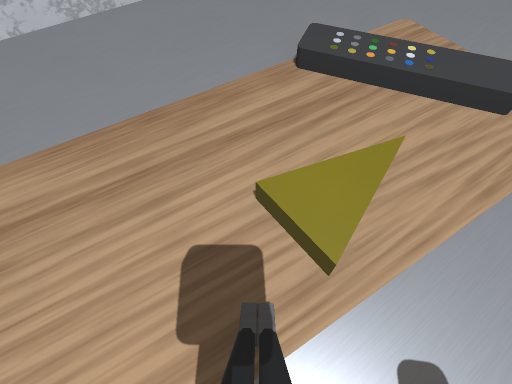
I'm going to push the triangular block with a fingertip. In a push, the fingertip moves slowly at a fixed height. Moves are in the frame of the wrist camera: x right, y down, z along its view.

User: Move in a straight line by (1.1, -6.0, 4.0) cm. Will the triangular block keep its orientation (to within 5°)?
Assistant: No

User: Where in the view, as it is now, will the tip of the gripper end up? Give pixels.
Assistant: (273, 189)
